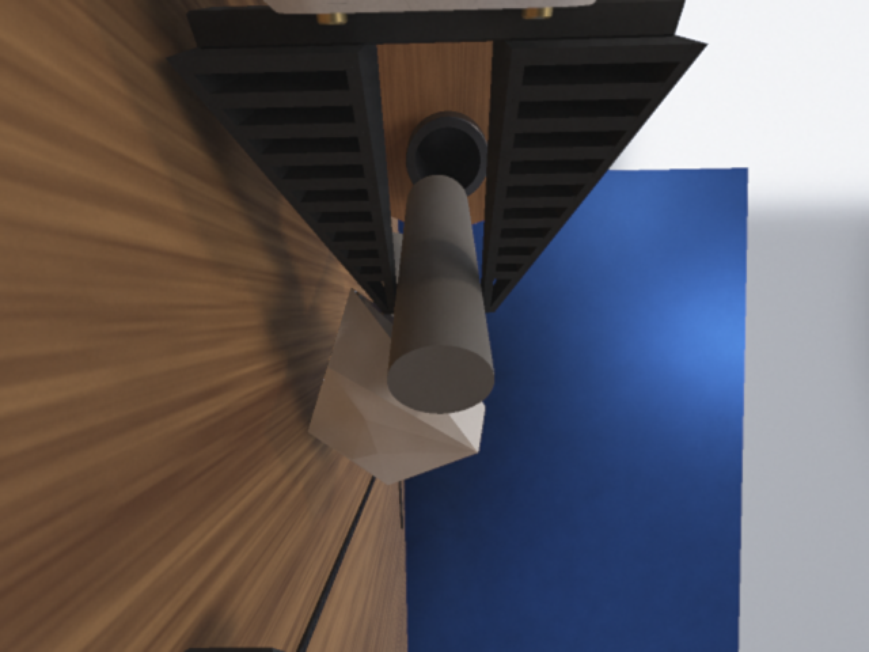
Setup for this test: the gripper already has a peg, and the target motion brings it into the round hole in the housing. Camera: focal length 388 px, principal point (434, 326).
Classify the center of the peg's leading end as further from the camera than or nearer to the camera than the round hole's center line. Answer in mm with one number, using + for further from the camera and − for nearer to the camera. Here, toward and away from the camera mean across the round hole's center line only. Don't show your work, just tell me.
12.4

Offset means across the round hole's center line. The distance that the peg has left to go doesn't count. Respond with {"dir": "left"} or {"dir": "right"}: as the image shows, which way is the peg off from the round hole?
{"dir": "left"}

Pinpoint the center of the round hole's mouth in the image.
(447, 162)

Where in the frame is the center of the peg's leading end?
(437, 205)

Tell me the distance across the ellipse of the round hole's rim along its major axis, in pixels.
68

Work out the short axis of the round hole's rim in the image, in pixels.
65

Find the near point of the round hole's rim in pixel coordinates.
(446, 127)

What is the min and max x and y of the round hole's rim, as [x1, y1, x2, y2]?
[414, 127, 480, 194]

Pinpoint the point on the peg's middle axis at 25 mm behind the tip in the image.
(437, 233)

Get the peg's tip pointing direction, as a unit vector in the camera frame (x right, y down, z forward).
[0.00, -0.68, 0.74]

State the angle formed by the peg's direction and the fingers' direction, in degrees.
90

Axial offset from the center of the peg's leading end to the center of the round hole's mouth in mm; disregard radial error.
17.6 mm

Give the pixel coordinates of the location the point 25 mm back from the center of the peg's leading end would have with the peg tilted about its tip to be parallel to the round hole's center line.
(437, 233)

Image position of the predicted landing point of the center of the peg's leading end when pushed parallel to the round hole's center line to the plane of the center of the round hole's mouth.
(436, 189)

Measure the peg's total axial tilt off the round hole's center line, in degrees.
0
